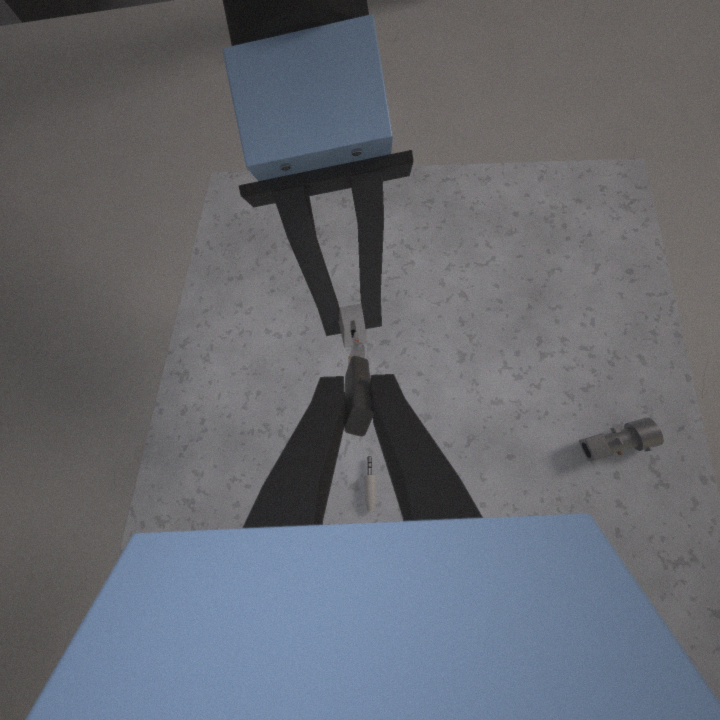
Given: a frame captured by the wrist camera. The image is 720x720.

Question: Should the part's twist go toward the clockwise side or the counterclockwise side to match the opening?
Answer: counterclockwise

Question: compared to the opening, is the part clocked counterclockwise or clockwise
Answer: clockwise

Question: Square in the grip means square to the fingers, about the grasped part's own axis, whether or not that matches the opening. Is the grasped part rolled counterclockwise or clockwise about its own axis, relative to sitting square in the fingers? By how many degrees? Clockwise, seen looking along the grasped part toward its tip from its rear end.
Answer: Unclear from this view: probably between 45° clockwise and 10° clockwise. I'd look again from closer, or from another side.

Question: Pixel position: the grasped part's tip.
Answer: [355, 335]

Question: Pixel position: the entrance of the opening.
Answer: [353, 333]

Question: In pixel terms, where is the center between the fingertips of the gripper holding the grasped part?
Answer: [357, 387]

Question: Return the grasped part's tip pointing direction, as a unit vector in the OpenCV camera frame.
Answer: [-0.03, -0.46, 0.89]

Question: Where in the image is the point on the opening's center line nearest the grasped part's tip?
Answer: [353, 337]

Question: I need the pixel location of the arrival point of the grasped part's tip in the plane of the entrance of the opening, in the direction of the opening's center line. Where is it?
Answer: [355, 332]

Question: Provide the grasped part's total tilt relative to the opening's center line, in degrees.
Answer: 0°
